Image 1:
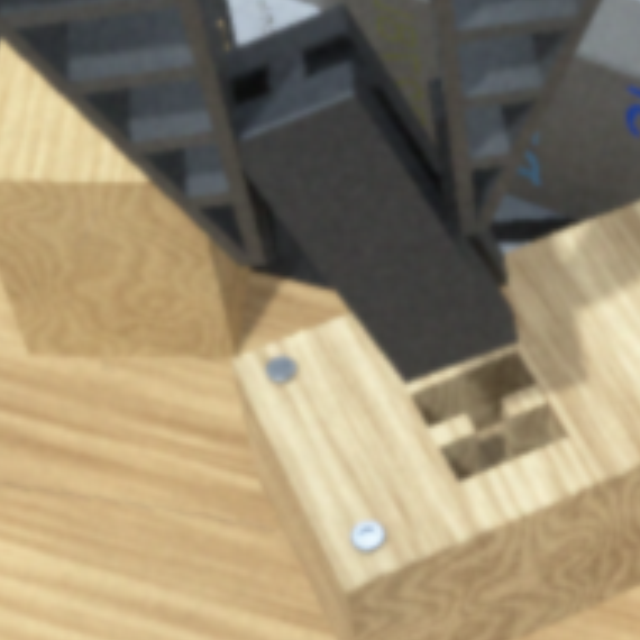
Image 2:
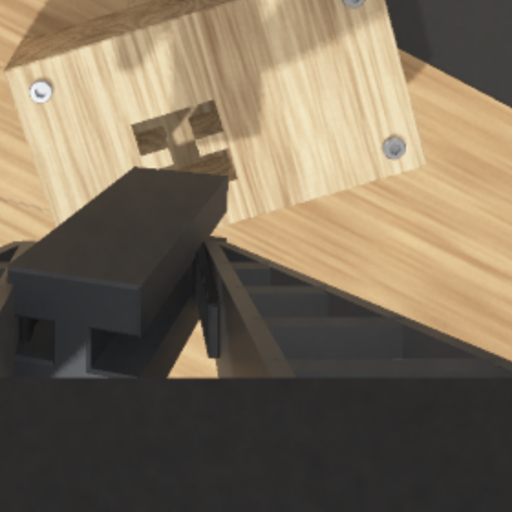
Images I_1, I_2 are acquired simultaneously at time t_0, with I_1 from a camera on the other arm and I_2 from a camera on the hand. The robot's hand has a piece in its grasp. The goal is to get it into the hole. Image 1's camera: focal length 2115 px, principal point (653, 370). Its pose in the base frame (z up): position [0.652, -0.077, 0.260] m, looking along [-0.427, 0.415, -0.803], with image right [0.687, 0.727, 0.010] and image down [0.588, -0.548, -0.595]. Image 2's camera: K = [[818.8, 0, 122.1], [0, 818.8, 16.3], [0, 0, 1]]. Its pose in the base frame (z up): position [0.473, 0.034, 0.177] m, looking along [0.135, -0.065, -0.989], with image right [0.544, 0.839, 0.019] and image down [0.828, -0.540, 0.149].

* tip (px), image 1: (456, 319)
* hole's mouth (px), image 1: (488, 415)
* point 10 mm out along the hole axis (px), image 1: (484, 370)
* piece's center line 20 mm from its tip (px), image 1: (386, 218)
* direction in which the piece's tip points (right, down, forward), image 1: [0.34, 0.57, 0.75]
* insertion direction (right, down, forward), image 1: [-0.01, 0.60, 0.80]
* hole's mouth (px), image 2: (184, 152)
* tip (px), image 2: (180, 217)
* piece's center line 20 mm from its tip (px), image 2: (141, 262)
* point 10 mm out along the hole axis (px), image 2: (190, 170)
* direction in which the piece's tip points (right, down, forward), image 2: [0.32, -0.07, 0.94]
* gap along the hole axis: 25 mm
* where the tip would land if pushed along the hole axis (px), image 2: (168, 166)
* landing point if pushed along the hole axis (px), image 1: (468, 434)
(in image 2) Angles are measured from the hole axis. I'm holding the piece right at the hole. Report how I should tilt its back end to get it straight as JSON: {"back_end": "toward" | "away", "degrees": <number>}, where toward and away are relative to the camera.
{"back_end": "away", "degrees": 9.6}
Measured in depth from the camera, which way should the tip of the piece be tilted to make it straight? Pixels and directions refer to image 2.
Toward the camera
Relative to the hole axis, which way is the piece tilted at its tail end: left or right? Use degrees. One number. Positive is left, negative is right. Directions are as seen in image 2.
+18.0
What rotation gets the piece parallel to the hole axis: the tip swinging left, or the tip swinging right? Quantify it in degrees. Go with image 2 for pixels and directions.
18.0 degrees left
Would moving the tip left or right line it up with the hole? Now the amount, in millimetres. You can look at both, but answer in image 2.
4 mm right
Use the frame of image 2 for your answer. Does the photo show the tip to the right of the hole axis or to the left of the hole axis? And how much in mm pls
4 mm left
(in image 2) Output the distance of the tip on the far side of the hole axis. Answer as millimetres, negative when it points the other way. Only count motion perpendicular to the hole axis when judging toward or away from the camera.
+2
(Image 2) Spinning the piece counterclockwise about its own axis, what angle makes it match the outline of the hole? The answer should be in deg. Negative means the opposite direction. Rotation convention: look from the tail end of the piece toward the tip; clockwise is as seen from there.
+17.2
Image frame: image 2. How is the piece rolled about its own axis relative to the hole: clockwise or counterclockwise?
clockwise
